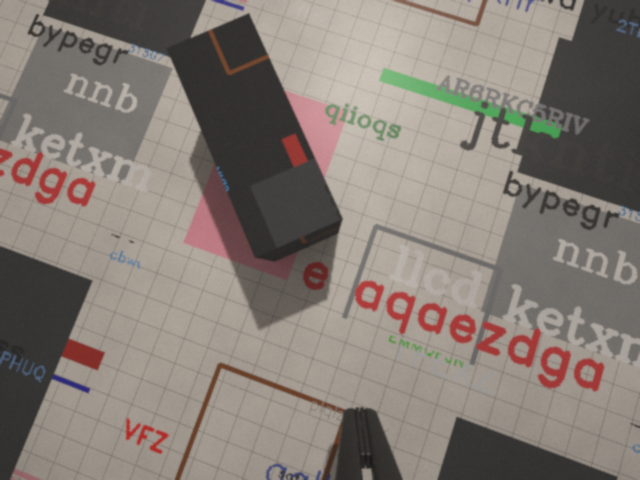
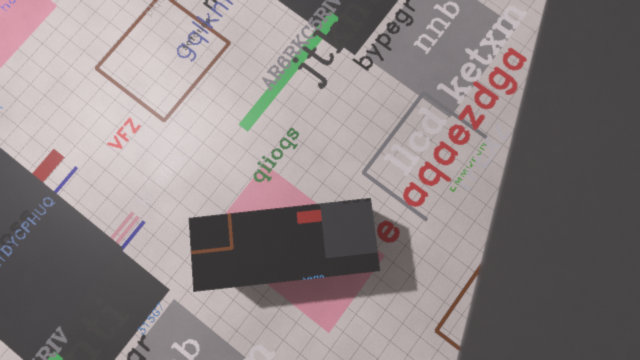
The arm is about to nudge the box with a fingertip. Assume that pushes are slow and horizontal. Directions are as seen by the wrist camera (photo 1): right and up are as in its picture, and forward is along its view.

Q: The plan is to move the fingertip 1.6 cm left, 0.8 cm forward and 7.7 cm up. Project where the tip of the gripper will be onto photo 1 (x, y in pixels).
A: [310, 172]

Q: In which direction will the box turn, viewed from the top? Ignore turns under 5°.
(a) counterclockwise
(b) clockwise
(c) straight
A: a

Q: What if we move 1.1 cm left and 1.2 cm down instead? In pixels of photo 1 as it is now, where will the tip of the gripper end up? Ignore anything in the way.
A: [324, 451]

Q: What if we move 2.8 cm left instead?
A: [270, 413]

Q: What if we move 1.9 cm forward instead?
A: [353, 386]

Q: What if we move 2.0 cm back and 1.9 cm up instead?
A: [368, 380]
